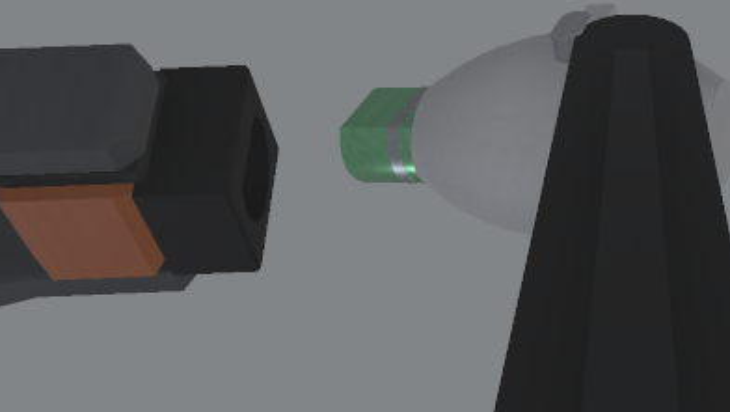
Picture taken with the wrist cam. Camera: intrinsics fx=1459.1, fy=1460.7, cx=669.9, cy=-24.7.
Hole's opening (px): (255, 168)
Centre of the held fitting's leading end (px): (362, 132)
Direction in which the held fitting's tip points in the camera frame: [-0.96, 0.03, 0.27]
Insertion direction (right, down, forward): [-1.00, 0.04, -0.03]
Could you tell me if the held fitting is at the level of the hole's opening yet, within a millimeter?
No
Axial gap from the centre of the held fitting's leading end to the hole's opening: 12 mm
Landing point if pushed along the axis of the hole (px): (249, 136)
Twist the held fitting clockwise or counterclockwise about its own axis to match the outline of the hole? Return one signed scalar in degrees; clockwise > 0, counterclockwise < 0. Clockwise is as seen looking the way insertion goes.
-26
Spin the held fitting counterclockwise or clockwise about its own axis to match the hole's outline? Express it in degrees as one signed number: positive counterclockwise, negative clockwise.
26
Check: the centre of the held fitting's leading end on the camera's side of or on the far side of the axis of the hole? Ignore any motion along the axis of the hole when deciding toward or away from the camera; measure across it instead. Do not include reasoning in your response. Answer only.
Camera's side
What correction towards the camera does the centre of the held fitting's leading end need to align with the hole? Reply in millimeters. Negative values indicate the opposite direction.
-2
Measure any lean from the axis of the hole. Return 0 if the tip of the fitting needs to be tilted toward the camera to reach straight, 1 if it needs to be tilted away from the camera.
0
